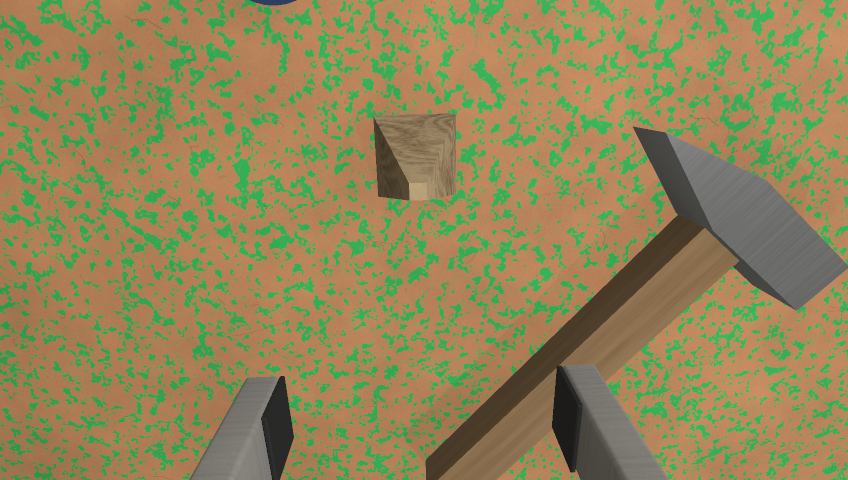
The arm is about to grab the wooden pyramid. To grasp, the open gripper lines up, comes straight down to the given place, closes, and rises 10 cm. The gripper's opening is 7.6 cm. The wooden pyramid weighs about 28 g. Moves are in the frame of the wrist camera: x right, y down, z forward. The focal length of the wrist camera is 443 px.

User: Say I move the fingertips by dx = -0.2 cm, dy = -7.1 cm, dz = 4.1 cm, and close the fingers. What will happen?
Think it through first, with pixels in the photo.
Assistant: Open fingertips: [318, 178] and [517, 172]
Their height above the table: 5.2 cm
Way in: clear.
The fingers overlap it by 2.5 cm from their tips.
Width at the pads: 1.6 cm
Once gripped, the pads press on it about 10° from head-on.
Weight: about 28 g
Center of mass: [416, 163], 0.0 cm horizontally from the middle of where it's gripped
The pads can hold that.
Answer: It's held firmly, and lifts cleanly.

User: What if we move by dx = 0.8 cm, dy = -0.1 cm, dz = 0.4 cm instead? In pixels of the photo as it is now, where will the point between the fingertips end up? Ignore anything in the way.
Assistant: [448, 394]

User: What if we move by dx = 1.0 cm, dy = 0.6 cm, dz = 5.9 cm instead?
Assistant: [447, 363]
